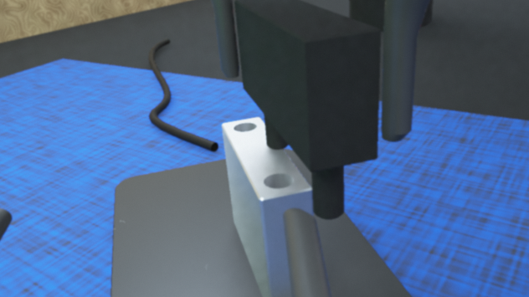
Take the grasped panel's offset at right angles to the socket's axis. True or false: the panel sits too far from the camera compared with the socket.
False

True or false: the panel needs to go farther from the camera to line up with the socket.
True

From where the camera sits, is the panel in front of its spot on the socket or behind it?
in front

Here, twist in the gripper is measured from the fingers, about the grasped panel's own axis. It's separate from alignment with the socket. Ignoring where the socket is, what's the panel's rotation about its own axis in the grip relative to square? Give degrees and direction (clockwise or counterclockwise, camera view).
19° clockwise

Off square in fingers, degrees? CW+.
+19°

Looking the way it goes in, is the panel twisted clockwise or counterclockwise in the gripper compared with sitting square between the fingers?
It's twisted clockwise in the gripper.

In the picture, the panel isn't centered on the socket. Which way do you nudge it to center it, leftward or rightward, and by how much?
Leftward, 9.7 mm

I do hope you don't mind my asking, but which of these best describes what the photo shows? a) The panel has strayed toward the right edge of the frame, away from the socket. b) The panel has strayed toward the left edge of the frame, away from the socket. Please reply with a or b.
a
